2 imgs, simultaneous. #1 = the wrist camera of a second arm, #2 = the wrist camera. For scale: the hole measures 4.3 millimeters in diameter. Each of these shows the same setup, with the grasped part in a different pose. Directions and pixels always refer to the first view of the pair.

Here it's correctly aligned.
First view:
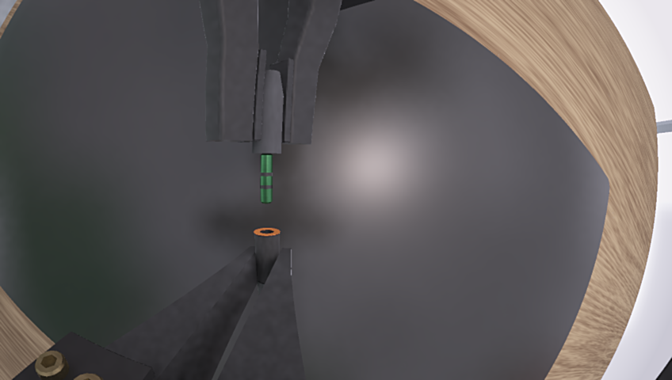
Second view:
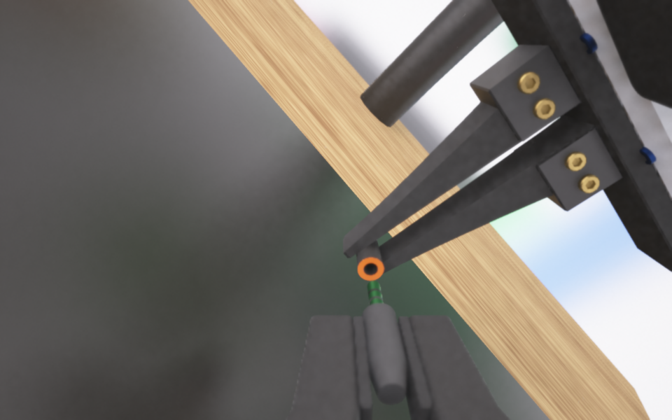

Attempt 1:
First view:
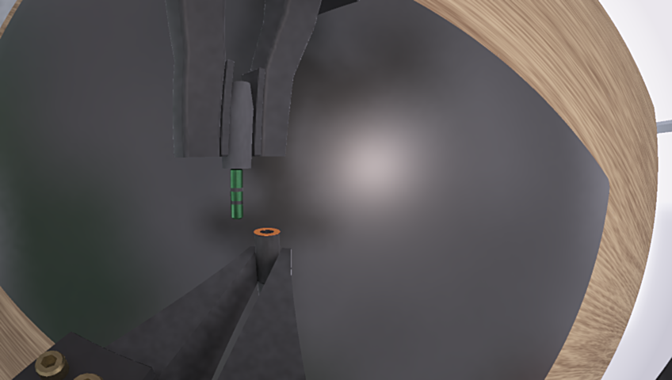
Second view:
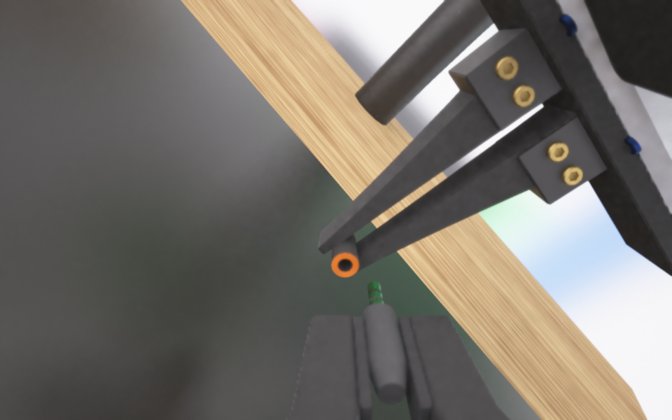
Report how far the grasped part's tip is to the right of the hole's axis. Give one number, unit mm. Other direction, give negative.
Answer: -8

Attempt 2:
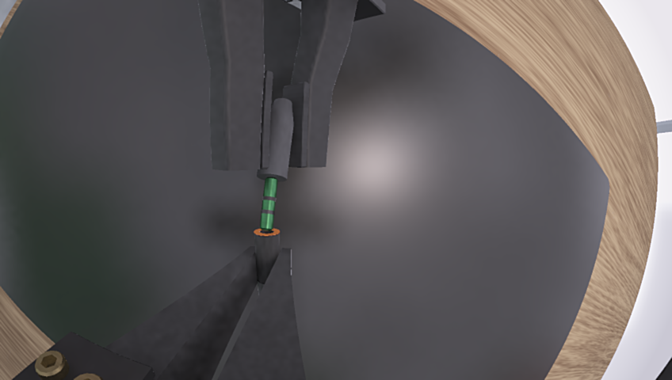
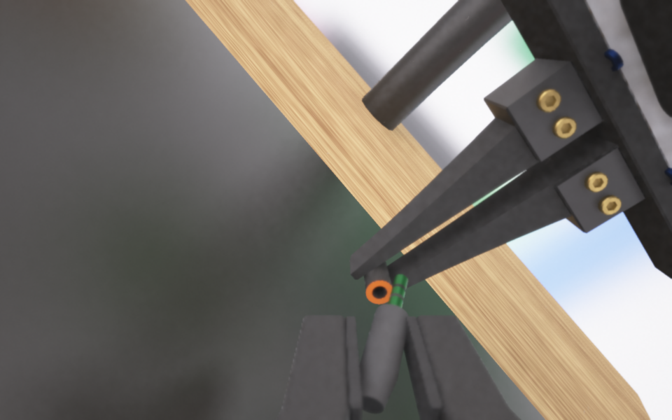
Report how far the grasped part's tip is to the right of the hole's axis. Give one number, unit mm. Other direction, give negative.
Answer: 0
